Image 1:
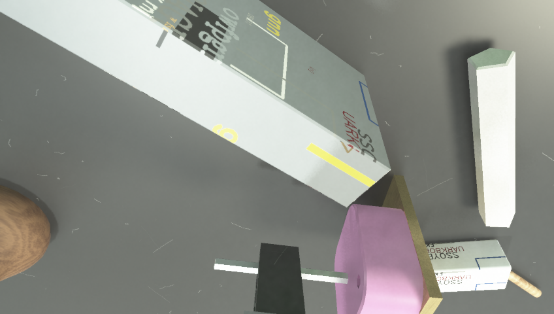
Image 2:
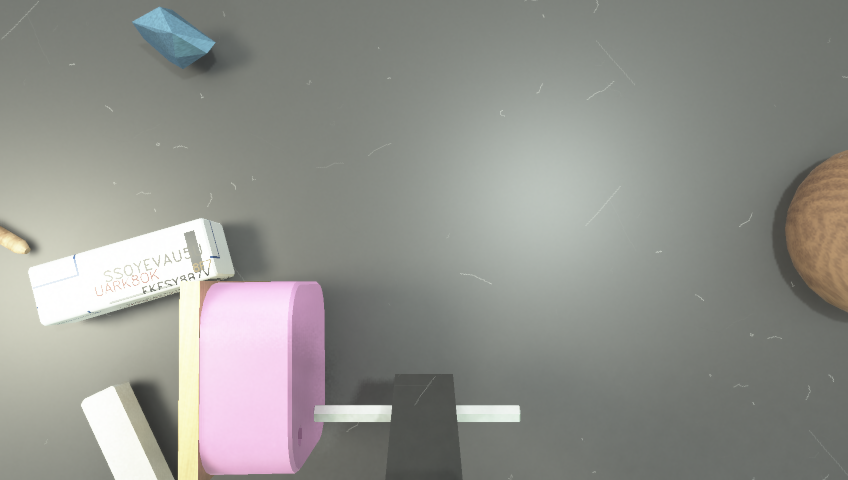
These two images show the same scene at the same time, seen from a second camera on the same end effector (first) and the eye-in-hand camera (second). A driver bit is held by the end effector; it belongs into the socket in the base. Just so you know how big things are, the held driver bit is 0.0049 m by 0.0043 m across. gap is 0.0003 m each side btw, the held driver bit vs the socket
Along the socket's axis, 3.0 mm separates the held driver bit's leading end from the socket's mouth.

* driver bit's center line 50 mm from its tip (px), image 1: (227,264)
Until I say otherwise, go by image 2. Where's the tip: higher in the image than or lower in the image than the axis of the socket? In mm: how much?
higher, 5.6 mm
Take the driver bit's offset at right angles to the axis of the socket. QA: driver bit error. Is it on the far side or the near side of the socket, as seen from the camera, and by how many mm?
Far side, 3.1 mm
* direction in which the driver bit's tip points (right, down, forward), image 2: [-1.00, 0.00, 0.00]
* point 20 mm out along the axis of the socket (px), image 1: (308,276)
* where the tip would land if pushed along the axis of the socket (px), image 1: (354,279)
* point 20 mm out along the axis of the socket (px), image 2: (376,434)
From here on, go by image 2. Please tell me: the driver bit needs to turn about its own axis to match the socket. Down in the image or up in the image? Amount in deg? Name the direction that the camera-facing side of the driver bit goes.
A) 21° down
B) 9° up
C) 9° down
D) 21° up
D
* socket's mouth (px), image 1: (358,281)
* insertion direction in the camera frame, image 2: [-1.00, 0.02, -0.01]
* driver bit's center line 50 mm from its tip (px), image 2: (500,413)
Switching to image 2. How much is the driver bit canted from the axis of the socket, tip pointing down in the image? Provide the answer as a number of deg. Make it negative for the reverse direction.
-1
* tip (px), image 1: (347,278)
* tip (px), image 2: (314,413)
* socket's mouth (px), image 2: (299,435)
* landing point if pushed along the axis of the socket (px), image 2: (303,413)
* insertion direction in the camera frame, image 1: [0.99, 0.11, 0.02]
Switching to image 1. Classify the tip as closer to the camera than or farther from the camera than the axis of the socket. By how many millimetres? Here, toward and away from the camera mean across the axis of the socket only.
farther, 6.4 mm
